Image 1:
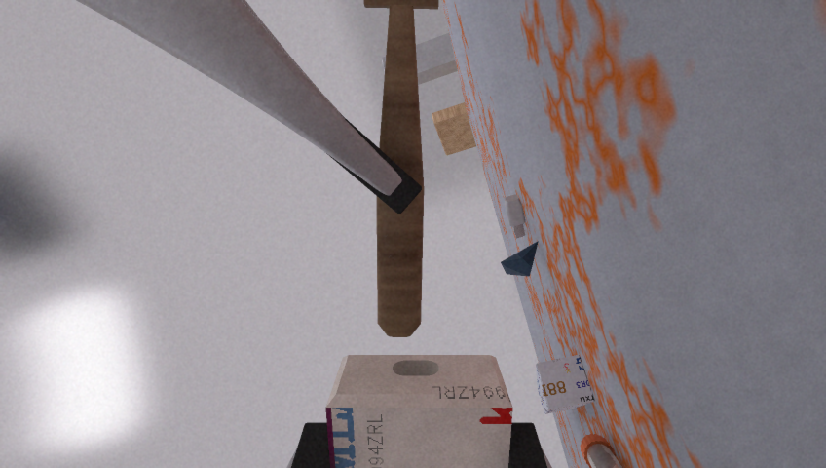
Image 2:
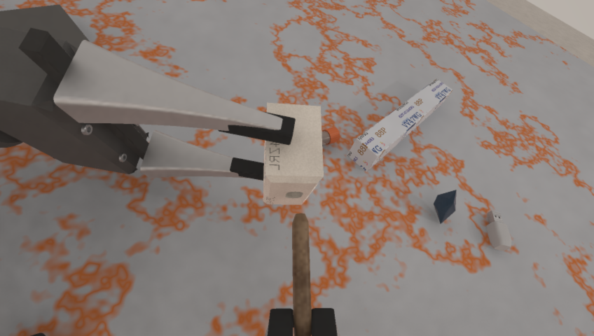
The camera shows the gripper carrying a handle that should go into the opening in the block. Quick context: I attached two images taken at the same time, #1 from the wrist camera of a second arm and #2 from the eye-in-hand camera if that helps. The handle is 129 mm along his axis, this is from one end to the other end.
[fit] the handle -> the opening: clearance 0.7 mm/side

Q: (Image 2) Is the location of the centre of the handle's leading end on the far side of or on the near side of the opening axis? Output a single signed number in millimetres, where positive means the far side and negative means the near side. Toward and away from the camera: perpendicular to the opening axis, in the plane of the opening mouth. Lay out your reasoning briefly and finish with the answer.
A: Image 2: leading end at [299, 214], opening at [294, 195]
Image 1: leading end at [399, 333], opening at [415, 367]
Let g be the gap along the axis, d the offset away from image 2's camera, and s the offset to the right in image 2
s ≈ 2.8 mm
In image 2 it looks 9.3 mm out along the axis: 0.97 g + 0.23 d = 9.3
In image 1 it looks -5.2 mm across the axis (right is positive): 0.99 d - 0.13 s = -5.2
Solving: g = 10.7 mm, d = -4.9 mm
Answer: -4.9
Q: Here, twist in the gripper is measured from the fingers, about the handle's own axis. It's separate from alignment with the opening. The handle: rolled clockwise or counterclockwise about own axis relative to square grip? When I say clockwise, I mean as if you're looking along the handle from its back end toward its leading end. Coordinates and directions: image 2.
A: Clockwise
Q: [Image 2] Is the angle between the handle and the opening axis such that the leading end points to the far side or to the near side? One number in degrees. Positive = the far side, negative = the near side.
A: -1
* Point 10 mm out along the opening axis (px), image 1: [415, 339]
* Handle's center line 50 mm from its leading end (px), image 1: [400, 171]
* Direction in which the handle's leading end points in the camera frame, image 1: [-0.02, 0.97, 0.26]
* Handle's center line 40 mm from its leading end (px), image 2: [301, 305]
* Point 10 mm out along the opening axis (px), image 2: [294, 214]
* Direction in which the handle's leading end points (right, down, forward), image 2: [-0.02, -0.96, 0.29]
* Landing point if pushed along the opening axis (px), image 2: [299, 192]
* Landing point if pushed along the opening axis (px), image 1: [399, 364]
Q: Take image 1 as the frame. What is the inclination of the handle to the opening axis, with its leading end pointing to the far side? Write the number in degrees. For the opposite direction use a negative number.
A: 0
